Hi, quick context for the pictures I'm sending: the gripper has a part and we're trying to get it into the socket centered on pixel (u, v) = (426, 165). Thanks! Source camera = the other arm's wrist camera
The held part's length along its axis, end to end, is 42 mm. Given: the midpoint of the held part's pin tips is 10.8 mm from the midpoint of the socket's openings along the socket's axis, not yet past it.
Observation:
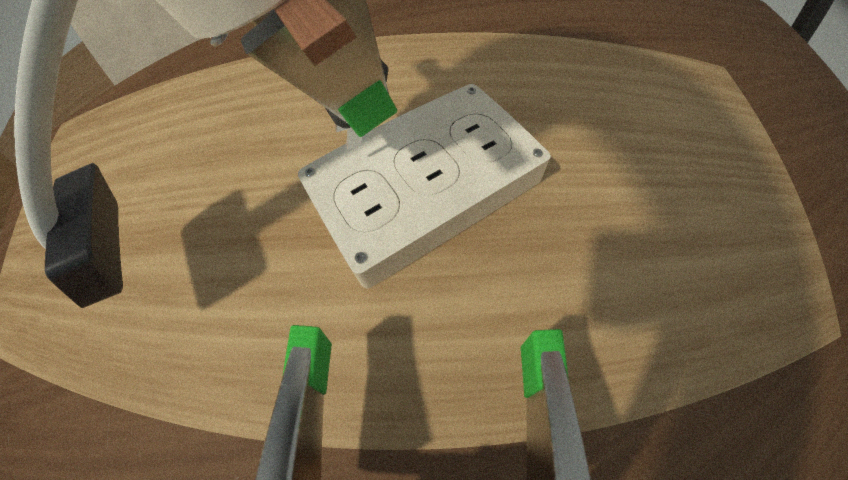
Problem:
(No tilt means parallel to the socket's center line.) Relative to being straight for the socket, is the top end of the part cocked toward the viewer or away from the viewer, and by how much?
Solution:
Away from the viewer, 5.9°
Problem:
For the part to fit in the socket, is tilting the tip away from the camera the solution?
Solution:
Yes
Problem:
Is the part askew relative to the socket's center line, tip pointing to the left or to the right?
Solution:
Left
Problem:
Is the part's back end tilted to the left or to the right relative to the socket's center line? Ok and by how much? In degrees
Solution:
14.3 degrees right
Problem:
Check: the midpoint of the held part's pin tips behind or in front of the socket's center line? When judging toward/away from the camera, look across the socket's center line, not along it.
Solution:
Behind
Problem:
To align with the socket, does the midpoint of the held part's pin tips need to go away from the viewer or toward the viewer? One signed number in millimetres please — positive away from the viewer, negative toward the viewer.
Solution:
-15
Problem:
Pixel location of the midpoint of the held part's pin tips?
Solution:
(347, 138)
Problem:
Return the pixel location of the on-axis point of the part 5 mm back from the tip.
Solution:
(348, 130)
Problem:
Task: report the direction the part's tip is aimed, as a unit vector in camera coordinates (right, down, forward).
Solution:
[-0.19, 0.54, 0.82]
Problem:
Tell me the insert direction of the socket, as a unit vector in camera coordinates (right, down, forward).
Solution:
[0.04, 0.42, 0.91]
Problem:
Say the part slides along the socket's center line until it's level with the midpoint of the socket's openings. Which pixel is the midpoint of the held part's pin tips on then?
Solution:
(352, 153)
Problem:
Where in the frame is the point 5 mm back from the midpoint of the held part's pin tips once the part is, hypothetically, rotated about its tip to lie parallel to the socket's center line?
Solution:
(345, 131)
